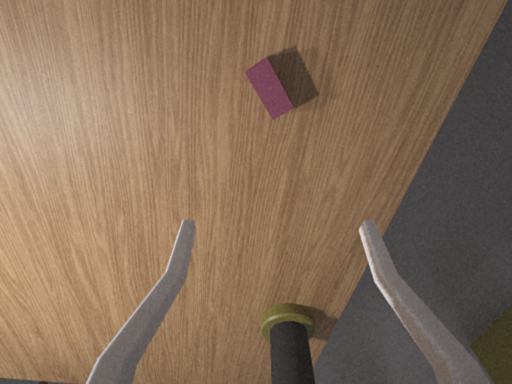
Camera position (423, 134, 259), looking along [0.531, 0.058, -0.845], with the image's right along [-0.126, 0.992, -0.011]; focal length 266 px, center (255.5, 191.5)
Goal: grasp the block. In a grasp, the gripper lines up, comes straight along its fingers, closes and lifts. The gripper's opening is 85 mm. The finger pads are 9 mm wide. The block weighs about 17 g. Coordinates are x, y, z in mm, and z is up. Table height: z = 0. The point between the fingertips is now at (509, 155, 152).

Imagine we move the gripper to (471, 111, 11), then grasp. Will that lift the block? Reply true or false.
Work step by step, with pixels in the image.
Open fingertips: (178, 84) and (275, 84)
Their height above the table: 11 mm
Way in: a finger hits the block at (276, 95).
Answer: false
